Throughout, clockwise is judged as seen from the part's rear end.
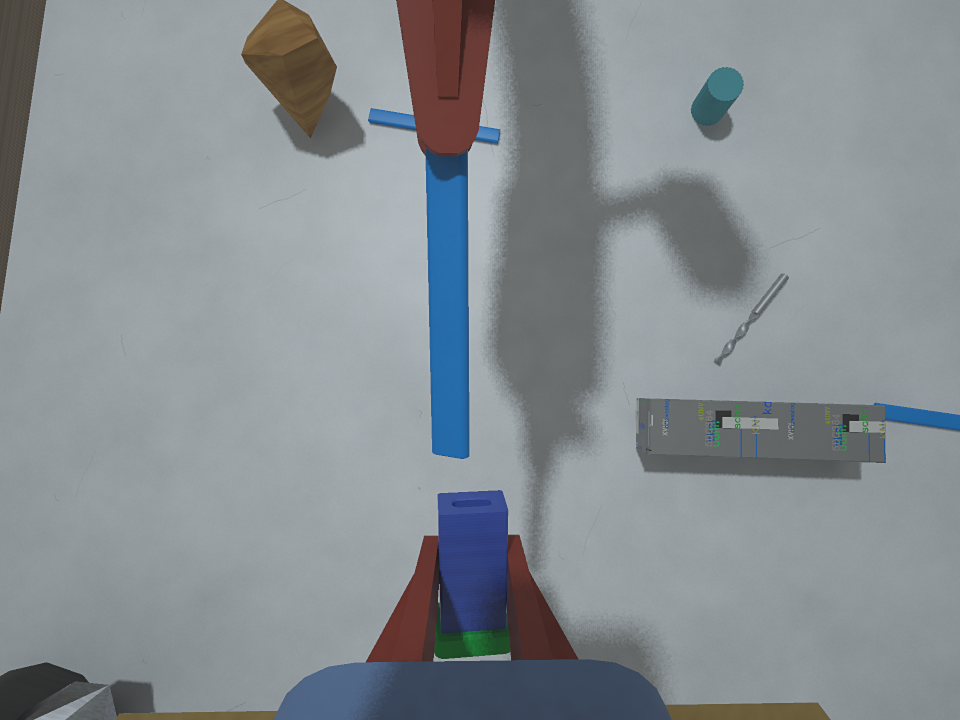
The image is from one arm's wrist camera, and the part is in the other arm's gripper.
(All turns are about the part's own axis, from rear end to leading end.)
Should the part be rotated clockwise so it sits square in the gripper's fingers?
no

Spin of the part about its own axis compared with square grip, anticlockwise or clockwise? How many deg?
29 deg clockwise
